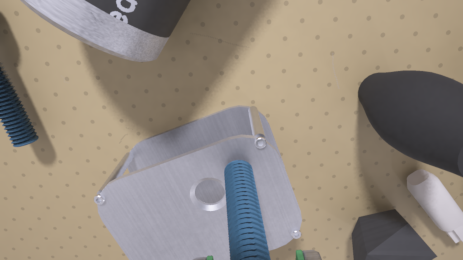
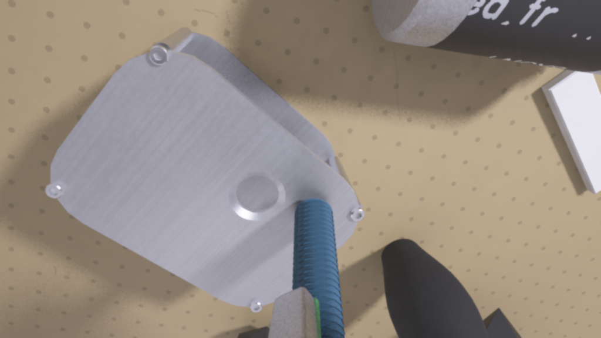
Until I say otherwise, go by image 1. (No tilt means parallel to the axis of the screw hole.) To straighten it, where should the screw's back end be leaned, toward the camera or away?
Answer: It should be leaned toward the camera.
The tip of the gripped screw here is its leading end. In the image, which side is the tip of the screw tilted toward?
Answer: Left
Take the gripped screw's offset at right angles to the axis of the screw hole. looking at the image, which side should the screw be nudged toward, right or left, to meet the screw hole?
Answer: left
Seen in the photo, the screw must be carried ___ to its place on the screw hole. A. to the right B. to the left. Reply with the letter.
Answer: B
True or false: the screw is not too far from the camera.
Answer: True
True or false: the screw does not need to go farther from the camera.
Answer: False
